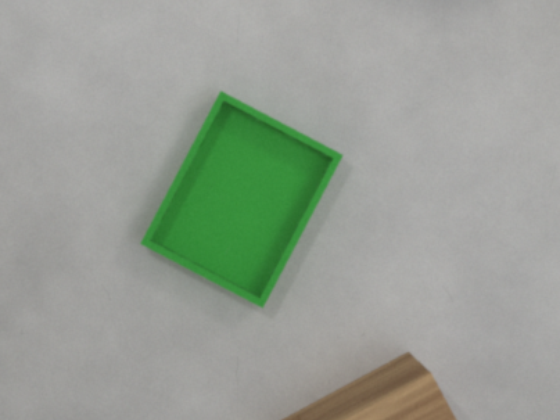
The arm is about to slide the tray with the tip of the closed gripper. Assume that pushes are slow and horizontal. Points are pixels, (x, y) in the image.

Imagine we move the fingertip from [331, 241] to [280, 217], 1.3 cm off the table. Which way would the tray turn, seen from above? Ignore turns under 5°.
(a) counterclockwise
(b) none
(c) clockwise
b
